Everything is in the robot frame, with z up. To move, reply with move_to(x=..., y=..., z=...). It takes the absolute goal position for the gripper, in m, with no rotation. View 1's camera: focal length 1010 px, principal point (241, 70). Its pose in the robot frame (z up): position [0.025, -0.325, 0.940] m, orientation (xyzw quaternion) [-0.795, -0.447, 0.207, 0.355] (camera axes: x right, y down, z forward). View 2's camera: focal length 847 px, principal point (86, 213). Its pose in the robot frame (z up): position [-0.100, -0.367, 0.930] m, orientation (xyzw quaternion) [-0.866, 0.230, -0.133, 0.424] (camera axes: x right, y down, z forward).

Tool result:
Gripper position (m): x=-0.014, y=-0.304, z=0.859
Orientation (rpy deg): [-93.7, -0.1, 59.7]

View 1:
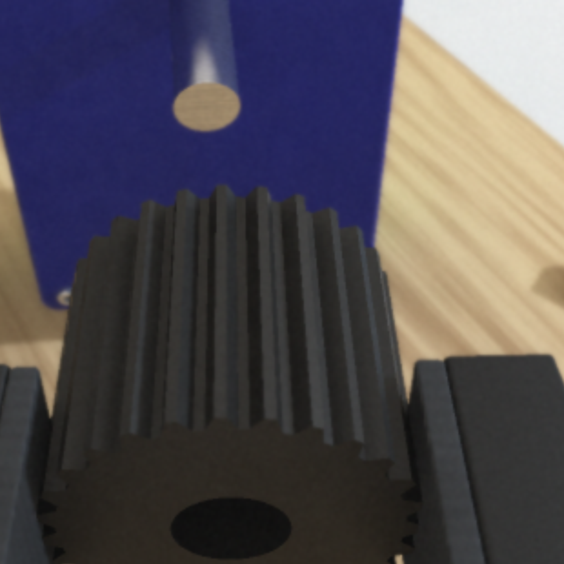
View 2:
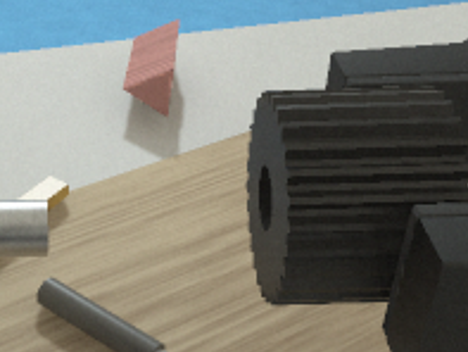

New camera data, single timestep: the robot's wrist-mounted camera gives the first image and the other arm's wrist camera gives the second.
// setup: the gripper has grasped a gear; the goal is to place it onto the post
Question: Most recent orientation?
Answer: [-93.7, -0.1, 59.7]
